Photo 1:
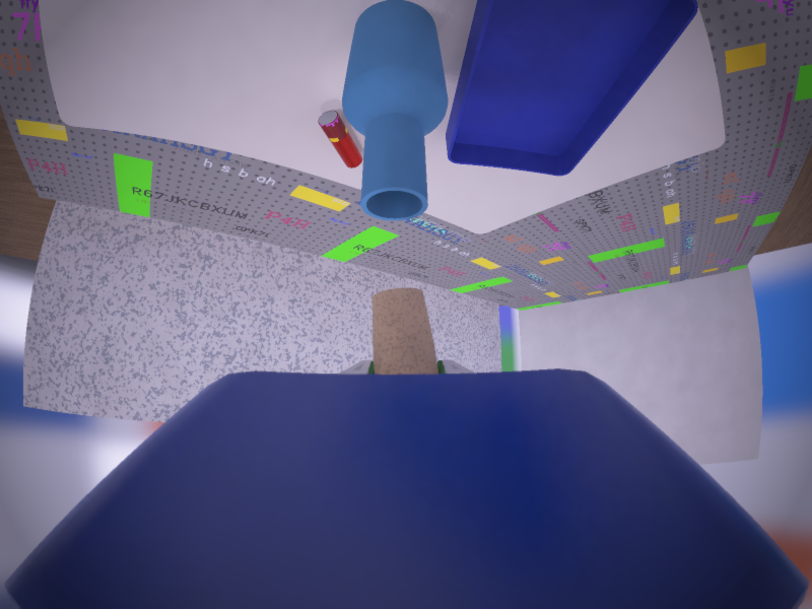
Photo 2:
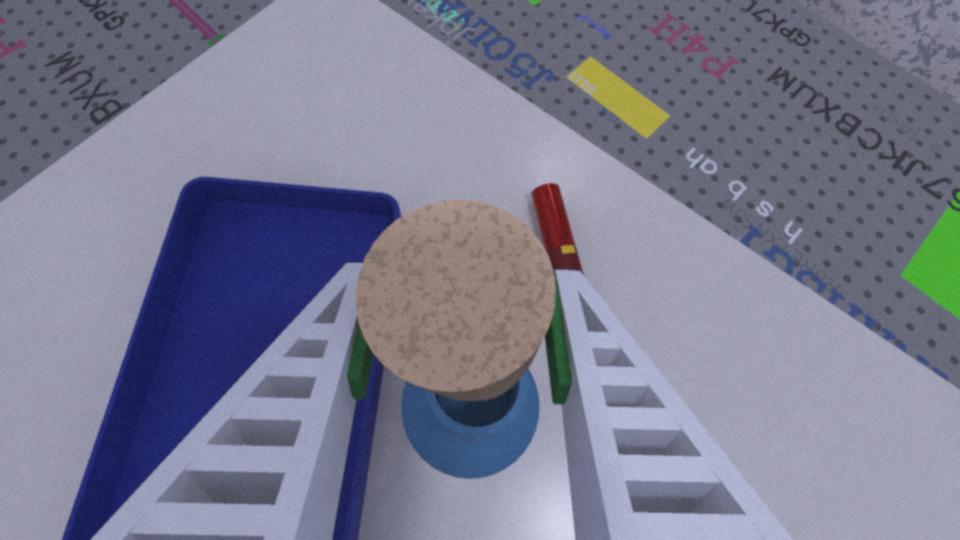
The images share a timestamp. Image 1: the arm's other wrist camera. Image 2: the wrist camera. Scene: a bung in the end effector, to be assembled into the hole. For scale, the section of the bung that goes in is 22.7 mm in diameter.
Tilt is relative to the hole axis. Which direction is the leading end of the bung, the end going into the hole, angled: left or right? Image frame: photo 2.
right

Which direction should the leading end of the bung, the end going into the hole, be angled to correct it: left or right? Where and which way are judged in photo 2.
left

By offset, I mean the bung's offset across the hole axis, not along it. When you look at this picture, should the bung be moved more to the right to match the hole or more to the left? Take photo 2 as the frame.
right

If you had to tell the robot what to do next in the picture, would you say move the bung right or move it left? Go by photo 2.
I'd say move it right.

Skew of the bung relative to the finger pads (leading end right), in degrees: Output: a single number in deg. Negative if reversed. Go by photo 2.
6

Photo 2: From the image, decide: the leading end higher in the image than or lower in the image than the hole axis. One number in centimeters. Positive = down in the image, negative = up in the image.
-0.11

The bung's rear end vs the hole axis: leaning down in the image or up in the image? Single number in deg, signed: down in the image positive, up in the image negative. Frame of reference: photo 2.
1
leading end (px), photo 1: (397, 295)
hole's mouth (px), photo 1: (394, 205)
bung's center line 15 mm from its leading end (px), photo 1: (402, 334)
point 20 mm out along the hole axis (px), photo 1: (394, 249)
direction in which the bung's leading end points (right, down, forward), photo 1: [-0.11, -0.97, 0.21]
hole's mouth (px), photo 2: (476, 381)
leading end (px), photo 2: (477, 350)
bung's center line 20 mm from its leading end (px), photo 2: (468, 327)
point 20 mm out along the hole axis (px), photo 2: (479, 370)
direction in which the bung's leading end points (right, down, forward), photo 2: [0.07, 0.34, 0.94]
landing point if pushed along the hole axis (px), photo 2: (472, 377)
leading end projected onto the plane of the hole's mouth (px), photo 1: (397, 206)
